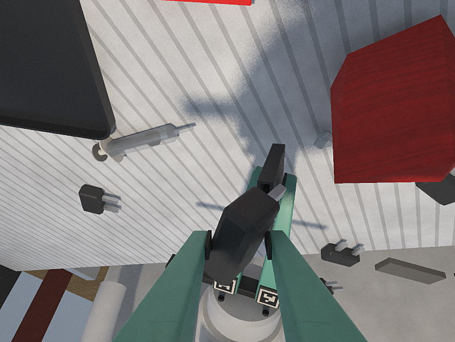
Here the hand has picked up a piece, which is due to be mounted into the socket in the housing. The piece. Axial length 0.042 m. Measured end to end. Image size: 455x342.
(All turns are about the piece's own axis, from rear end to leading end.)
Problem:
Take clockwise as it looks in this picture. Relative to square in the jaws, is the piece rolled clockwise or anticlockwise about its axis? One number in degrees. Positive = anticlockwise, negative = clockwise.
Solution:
-21
